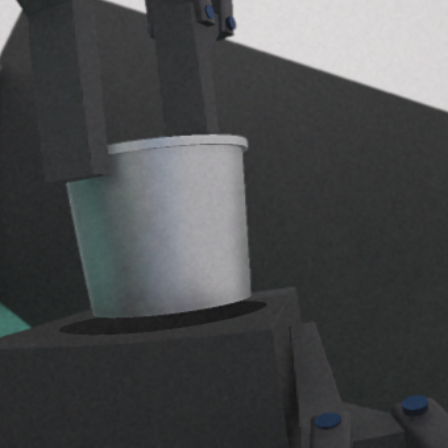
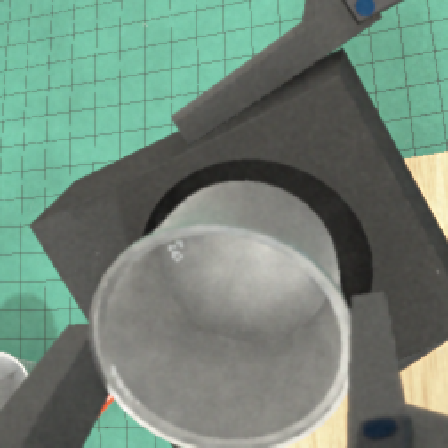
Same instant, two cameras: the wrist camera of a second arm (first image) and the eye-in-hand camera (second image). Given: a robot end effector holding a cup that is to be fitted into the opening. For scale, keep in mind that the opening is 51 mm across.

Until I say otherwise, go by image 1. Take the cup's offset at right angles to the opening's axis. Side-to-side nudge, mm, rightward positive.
-3 mm

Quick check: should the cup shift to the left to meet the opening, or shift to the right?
It should shift to the left.

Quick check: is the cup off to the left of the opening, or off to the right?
It's off to the right.
